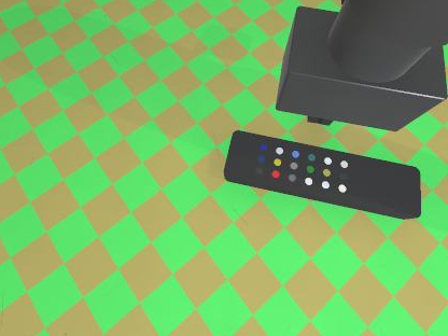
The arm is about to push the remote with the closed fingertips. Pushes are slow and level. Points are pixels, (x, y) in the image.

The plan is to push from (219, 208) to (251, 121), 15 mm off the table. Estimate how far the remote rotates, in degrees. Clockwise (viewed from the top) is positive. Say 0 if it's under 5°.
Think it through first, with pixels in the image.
In the image, it goes mostly up.
The center of mass is at (319, 174).
The push's line passes left of the center of mass.
Pushing up, left of the center of mass, turns it clockwise.
Answer: 33
